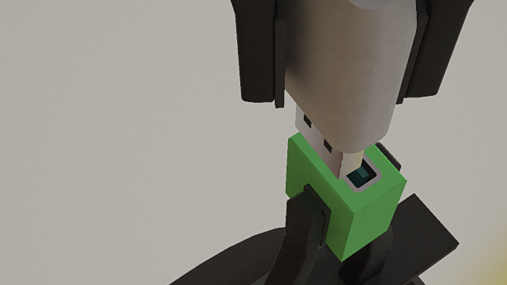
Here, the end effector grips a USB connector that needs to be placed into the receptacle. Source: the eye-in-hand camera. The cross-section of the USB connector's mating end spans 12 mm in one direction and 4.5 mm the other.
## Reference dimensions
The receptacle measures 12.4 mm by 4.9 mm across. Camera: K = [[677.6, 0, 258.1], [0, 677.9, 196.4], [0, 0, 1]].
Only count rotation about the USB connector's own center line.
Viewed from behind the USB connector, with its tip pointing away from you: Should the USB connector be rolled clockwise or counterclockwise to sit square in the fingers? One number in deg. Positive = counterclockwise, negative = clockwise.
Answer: -31
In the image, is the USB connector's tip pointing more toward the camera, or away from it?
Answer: away
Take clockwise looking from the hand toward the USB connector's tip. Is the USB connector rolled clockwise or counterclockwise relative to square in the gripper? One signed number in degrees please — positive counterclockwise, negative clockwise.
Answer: 31
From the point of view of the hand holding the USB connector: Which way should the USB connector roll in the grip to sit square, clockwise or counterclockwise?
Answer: clockwise
